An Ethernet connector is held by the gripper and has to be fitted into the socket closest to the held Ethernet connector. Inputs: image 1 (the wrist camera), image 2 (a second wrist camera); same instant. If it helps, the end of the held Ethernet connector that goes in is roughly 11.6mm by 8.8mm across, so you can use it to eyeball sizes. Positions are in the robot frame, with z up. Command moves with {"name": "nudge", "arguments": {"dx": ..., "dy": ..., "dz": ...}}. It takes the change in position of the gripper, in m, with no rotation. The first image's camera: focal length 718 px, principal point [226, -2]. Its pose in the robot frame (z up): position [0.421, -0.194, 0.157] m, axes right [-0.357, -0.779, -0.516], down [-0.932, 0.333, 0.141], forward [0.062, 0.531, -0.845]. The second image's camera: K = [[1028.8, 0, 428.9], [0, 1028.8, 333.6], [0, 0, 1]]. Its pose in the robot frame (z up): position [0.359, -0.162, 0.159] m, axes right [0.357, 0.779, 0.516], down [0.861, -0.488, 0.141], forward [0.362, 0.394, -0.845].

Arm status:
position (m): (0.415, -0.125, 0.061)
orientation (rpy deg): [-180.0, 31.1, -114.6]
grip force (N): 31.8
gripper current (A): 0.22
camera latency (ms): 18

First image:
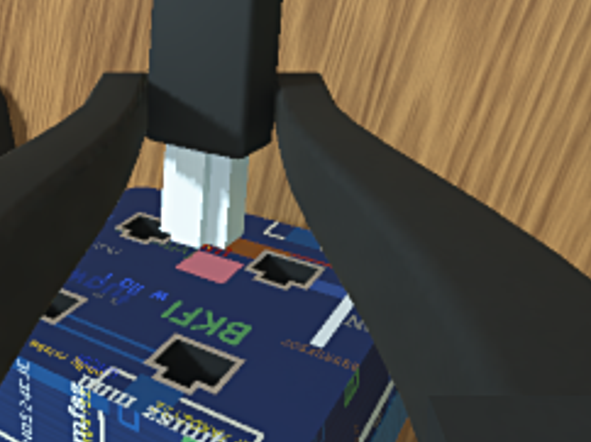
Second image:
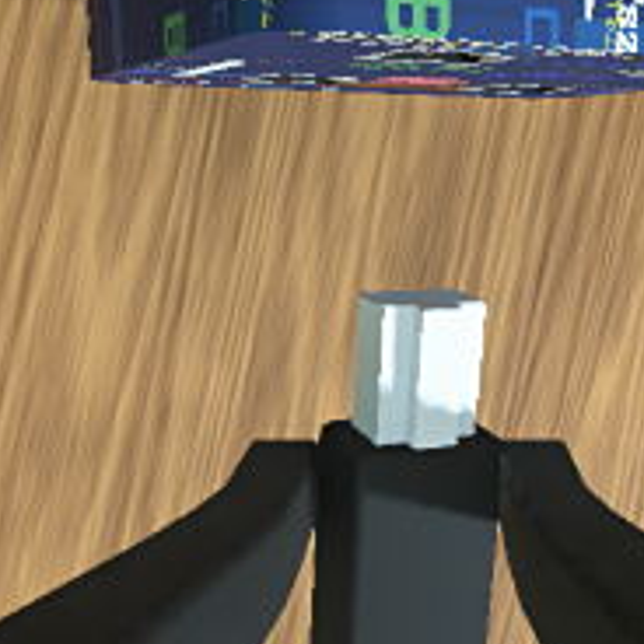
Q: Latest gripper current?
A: 0.22 A
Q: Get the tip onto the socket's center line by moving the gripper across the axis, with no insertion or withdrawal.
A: {"name": "nudge", "arguments": {"dx": 0.001, "dy": 0.002, "dz": -0.001}}
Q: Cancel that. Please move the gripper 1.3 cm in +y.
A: {"name": "nudge", "arguments": {"dx": 0.000, "dy": 0.013, "dz": 0.000}}
